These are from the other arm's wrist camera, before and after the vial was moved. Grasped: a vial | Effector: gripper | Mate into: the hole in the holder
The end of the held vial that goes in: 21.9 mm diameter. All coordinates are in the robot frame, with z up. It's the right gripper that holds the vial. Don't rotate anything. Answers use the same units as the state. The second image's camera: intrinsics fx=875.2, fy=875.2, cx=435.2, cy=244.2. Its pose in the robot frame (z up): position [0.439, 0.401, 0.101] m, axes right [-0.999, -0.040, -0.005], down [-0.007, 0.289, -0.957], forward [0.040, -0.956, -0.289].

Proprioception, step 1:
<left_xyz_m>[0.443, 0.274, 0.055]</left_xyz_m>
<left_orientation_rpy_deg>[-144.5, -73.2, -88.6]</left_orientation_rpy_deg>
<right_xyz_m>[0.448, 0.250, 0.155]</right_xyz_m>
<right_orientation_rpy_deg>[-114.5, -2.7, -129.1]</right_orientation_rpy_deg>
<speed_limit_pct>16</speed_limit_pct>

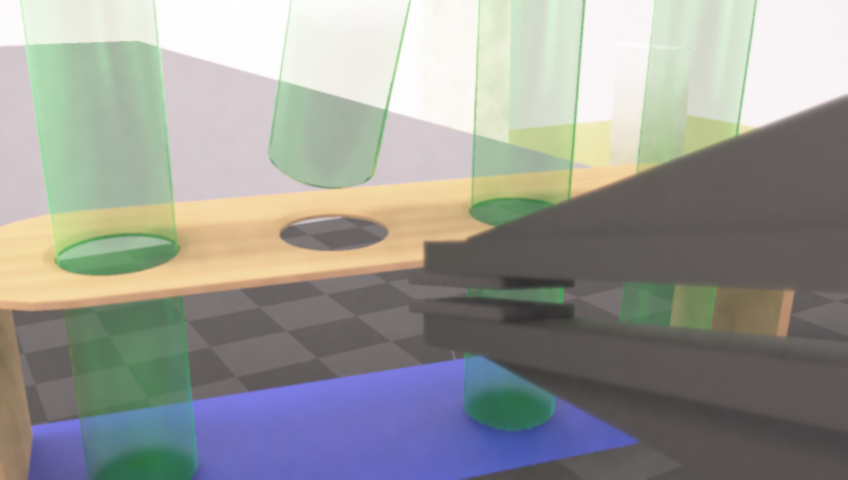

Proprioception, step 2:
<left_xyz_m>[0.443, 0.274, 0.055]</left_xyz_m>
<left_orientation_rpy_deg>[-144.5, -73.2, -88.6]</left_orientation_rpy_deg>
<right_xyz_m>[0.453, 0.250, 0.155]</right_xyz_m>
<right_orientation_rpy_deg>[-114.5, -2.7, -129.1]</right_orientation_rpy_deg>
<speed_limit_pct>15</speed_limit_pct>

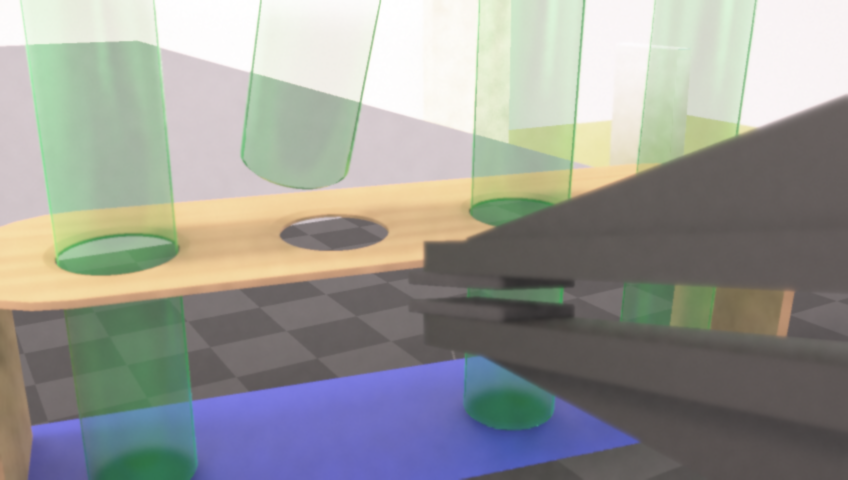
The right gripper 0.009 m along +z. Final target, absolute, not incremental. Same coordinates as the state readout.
[0.453, 0.250, 0.164]
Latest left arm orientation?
[-144.5, -73.2, -88.6]
